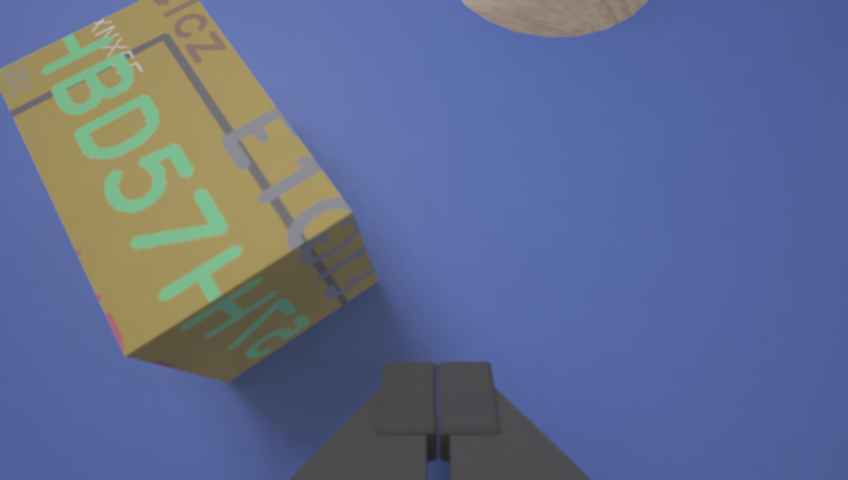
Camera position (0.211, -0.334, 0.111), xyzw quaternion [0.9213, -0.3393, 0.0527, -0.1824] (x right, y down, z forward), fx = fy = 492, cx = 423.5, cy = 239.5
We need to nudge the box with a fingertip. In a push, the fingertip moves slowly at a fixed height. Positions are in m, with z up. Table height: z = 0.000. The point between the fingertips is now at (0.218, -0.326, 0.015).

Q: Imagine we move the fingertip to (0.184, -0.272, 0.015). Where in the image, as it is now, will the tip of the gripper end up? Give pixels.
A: (143, 281)

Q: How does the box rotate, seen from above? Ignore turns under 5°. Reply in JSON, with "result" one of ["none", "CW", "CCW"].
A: {"result": "CW"}

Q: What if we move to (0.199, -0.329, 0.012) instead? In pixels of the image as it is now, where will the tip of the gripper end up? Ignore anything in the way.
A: (374, 462)
